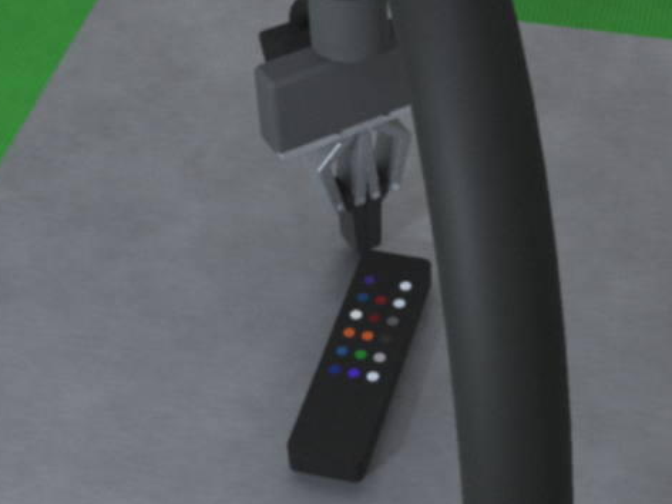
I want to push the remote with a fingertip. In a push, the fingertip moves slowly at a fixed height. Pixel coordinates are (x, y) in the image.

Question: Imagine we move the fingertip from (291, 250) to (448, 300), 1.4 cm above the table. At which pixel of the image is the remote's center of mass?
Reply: (363, 359)

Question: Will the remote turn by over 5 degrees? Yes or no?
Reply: Yes
